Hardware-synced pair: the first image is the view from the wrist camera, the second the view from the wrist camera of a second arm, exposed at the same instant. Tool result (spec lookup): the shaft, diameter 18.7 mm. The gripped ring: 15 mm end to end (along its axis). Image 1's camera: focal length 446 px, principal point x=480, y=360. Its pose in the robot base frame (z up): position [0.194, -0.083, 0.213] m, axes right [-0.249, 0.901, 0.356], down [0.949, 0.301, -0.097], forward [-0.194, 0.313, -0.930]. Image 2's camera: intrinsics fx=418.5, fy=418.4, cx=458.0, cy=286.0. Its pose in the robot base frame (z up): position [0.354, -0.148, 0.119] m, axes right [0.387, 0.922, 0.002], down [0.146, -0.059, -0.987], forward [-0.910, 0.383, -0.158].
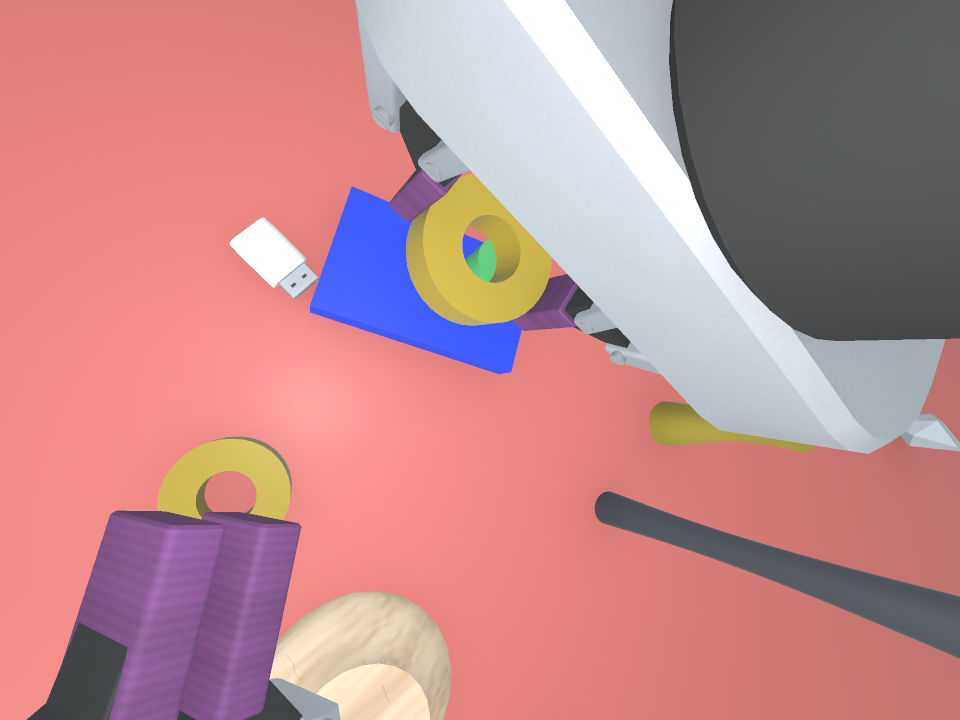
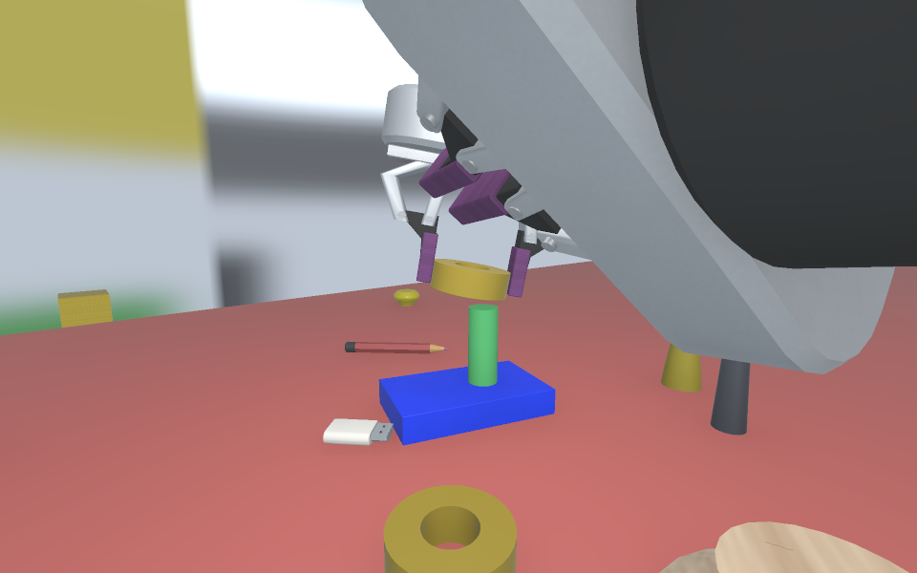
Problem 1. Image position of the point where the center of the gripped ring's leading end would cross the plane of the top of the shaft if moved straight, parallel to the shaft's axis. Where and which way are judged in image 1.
x=458, y=269

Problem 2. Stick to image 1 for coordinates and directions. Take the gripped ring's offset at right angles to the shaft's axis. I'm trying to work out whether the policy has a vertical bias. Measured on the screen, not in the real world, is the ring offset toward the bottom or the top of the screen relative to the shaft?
Bottom

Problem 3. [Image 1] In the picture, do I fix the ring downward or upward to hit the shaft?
Fix it upward in the picture.

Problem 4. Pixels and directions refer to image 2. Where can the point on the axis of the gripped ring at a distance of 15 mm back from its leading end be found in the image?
x=472, y=266

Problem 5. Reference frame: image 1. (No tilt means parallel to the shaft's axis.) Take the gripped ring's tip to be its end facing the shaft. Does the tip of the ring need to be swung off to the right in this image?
Yes.

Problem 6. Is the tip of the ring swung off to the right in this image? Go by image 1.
No.

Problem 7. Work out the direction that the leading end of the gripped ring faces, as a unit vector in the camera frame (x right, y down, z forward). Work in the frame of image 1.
[-0.47, -0.01, 0.88]

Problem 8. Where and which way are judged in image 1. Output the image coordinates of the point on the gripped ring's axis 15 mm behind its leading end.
x=492, y=249

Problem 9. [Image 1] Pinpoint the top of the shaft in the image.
x=501, y=260

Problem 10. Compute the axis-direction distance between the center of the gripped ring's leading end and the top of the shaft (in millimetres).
12 mm

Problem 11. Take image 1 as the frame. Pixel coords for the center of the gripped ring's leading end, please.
x=470, y=258

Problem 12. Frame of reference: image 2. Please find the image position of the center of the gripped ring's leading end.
x=467, y=291

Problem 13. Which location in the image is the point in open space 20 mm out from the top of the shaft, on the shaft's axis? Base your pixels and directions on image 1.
x=525, y=242

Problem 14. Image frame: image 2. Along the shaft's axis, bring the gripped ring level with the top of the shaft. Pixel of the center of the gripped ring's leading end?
x=467, y=312

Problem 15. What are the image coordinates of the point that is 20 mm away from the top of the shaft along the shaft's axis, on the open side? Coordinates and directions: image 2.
x=483, y=275

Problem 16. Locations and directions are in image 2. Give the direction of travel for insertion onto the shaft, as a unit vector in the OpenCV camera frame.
[0.00, 0.99, 0.16]

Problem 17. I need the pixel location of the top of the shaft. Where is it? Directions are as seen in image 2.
x=483, y=307

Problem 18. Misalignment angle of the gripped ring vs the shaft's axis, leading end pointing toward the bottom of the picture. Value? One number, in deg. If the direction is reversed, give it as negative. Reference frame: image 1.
-6.0

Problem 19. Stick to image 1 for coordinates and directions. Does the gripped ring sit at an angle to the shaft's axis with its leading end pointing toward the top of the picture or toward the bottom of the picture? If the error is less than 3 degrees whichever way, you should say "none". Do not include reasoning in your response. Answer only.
up

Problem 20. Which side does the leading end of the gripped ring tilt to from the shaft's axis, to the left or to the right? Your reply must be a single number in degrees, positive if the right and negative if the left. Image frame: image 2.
-9.7

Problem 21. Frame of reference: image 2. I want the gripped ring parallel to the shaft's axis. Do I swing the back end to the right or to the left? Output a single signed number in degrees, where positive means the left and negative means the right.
9.7
